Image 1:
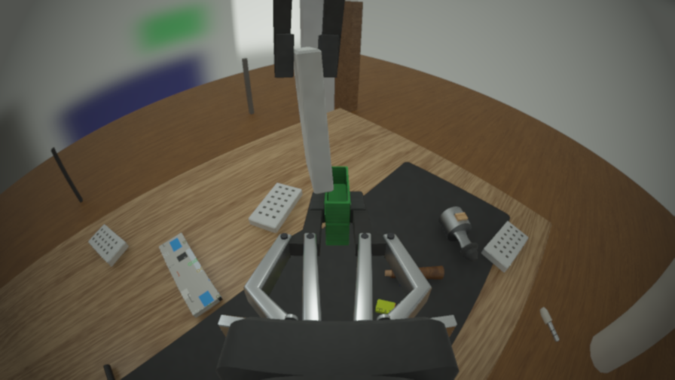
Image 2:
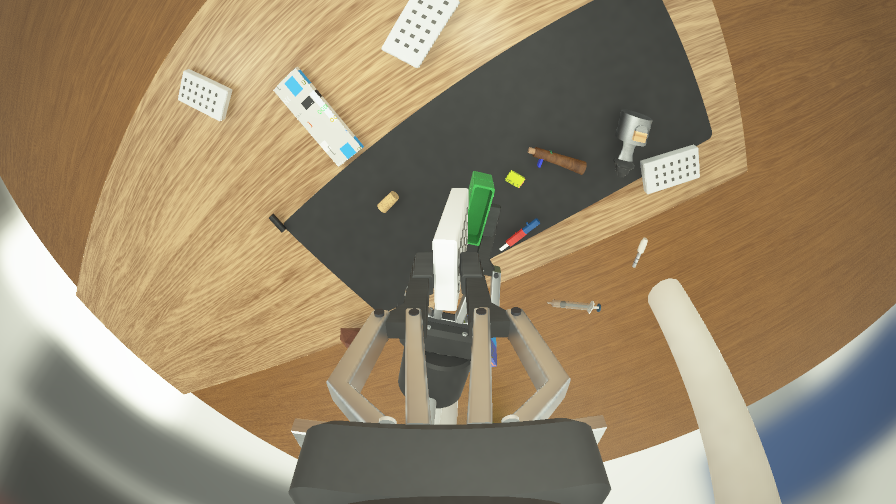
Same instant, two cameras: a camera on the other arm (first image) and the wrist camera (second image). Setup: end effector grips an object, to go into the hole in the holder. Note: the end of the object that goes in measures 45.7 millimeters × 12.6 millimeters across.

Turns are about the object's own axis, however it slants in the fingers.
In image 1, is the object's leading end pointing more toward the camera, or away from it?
Away
